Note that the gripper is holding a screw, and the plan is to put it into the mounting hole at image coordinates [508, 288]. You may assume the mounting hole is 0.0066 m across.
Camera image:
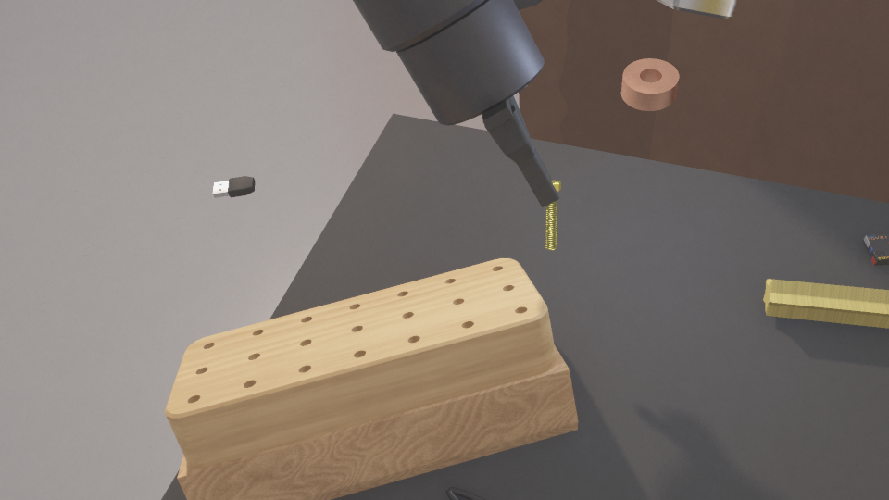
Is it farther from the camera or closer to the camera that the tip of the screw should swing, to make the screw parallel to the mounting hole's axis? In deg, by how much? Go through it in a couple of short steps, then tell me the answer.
If it were straight, the screw would be seen about 65° from end-on
It's seen about 73° from end-on
Its tail end leans 73 - 65 = 8° farther from the camera, so its tip points closer to the camera
Answer: farther, 8 deg

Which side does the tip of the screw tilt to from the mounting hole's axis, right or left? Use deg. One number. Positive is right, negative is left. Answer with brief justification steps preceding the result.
Tip at x=551, y=248
30 mm back along its center line: x=551, y=197
If it were straight, that would be at x=542, y=200
The difference has a component of 9.4 px right
At about 1.82 px/mm, that's 9.4 / 1.82 = 5.2 mm
Its tail end leans asin(5.2 / 30) = 10° that way, so its tip points left
Answer: -10

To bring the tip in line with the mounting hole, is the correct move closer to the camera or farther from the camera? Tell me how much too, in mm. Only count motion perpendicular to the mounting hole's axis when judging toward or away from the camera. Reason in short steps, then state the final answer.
Tip at x=551, y=248, mounting hole at x=508, y=288
Gap along the axis ≈ 9.7 mm
Pushed straight in, it lands at x=553, y=263
Its miss has a component of 15.9 px farther from the camera
Scale that way ≈ 0.8 px/mm
Offset = 15.9 / 0.8 = 19.9 mm
Answer: closer, 19.9 mm
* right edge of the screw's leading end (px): x=556, y=248
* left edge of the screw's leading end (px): x=546, y=248
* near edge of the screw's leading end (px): x=551, y=250
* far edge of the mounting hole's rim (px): x=508, y=285
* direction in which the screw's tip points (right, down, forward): [0.04, 0.96, 0.29]
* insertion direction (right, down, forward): [0.21, 0.89, 0.40]
